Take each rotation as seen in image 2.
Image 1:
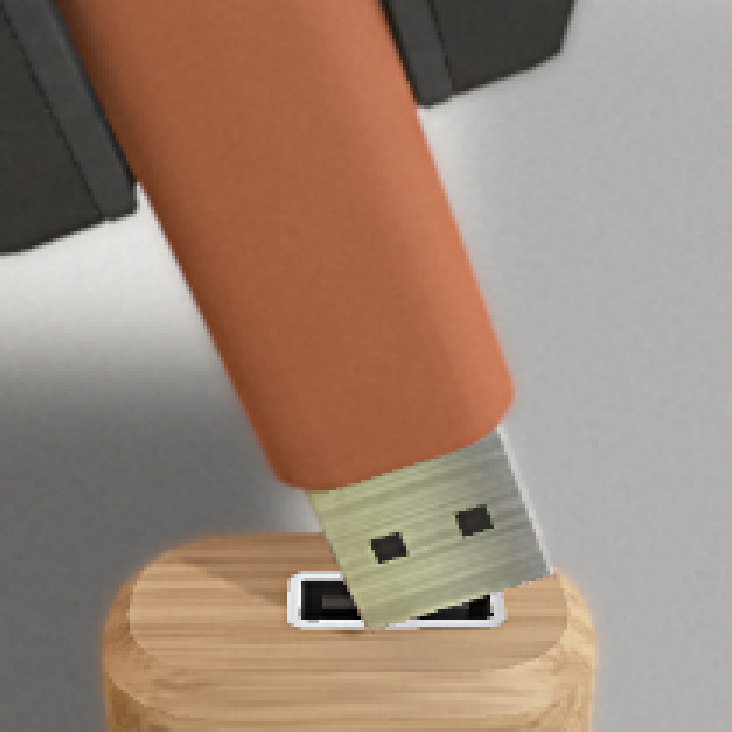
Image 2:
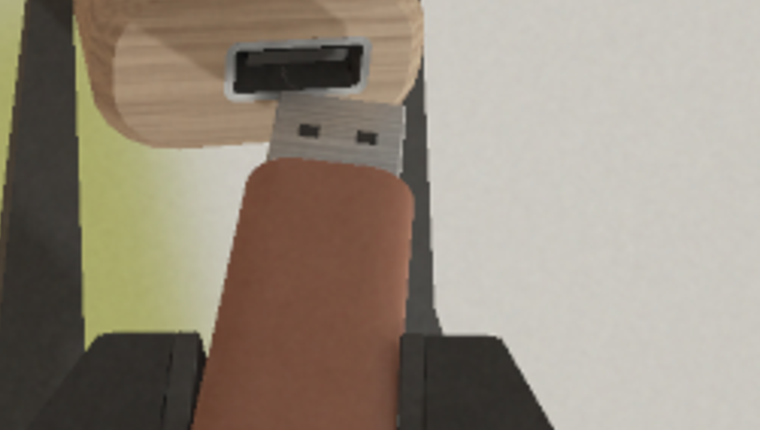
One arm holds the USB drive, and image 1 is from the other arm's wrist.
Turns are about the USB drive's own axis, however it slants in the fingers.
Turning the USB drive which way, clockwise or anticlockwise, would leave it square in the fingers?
Anticlockwise

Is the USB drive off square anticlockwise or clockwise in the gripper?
Clockwise
